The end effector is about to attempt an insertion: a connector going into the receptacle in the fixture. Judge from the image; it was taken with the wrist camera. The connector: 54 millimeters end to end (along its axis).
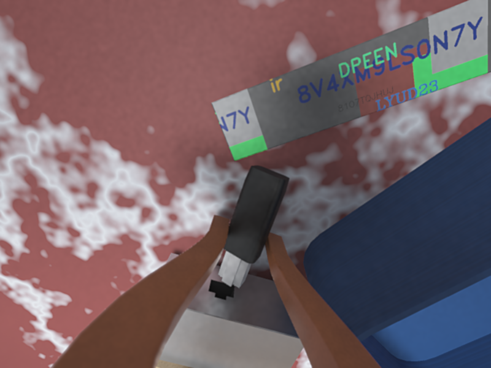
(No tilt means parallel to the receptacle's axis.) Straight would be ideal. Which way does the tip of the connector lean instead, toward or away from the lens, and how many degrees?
Toward the lens, 7°
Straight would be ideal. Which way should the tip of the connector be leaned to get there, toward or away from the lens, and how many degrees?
Away from the lens, 7°
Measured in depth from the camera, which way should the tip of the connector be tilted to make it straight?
Away from the camera
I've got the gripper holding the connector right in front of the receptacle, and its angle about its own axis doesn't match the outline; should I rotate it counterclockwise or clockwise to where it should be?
Rotate it 25° counterclockwise.
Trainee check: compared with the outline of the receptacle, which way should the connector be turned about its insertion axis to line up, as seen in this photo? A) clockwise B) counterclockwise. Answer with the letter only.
B
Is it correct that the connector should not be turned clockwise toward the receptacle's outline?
Yes
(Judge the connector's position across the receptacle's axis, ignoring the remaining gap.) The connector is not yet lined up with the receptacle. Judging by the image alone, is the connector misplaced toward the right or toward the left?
Toward the right
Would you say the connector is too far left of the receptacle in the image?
No
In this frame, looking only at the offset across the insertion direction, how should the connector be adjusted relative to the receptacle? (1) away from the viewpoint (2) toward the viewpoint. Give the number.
2
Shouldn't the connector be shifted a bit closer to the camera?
Yes
